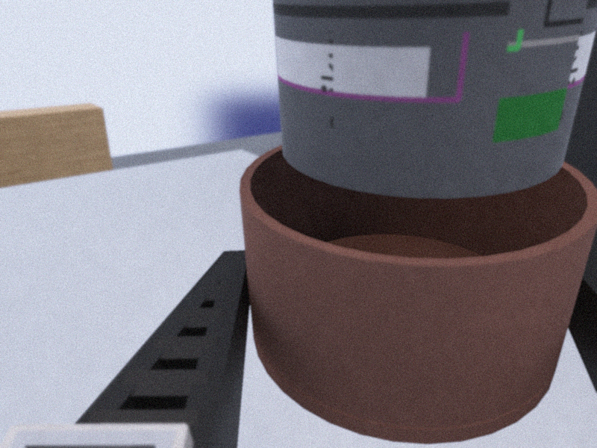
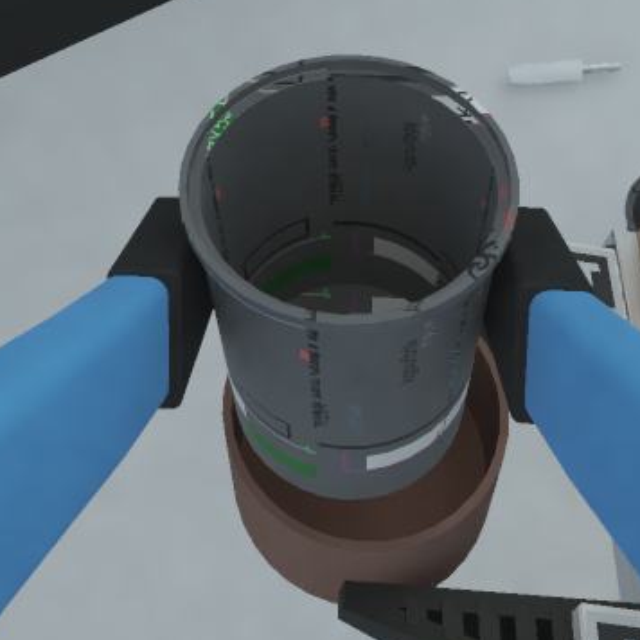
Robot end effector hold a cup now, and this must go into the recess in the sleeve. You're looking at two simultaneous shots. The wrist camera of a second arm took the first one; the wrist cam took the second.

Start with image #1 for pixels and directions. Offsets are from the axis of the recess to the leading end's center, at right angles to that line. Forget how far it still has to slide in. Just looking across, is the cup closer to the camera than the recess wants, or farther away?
farther away
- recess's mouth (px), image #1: (407, 175)

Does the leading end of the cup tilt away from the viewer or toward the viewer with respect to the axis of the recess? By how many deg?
toward, 1°

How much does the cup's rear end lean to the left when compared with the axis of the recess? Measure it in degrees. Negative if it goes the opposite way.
0

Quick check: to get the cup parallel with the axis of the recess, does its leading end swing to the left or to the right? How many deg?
0°
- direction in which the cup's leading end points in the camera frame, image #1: [0.03, 0.89, 0.45]
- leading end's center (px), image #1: (414, 145)
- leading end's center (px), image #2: (348, 381)
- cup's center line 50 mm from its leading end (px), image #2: (347, 203)
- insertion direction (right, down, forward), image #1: [0.04, 0.89, 0.46]
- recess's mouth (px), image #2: (364, 399)
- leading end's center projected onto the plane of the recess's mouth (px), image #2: (348, 391)
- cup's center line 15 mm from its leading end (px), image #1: (423, 37)
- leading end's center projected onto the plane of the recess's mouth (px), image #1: (412, 167)
